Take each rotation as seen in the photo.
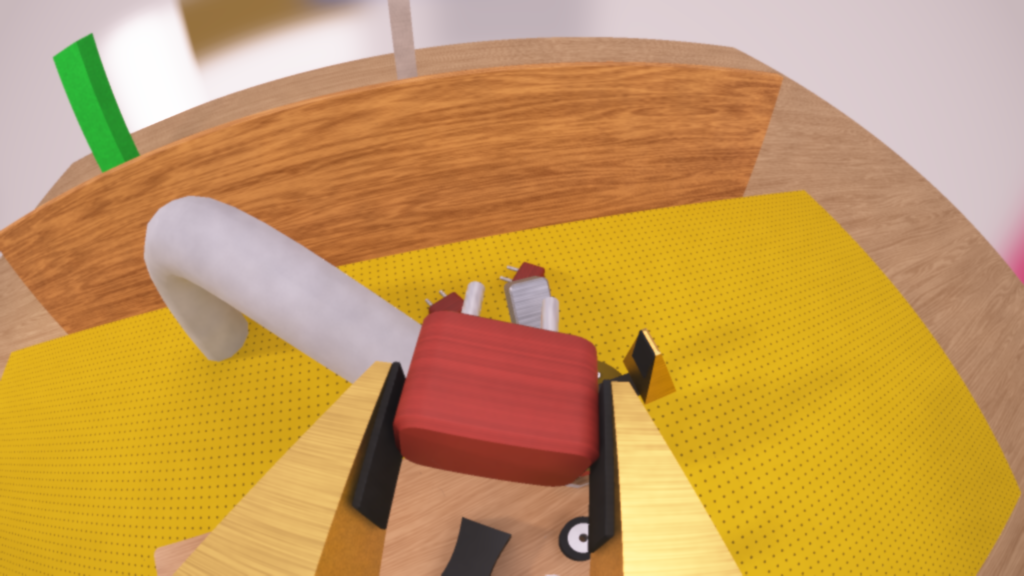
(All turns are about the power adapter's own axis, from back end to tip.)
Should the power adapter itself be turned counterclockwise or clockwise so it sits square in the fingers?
Counterclockwise
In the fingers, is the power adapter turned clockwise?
Yes
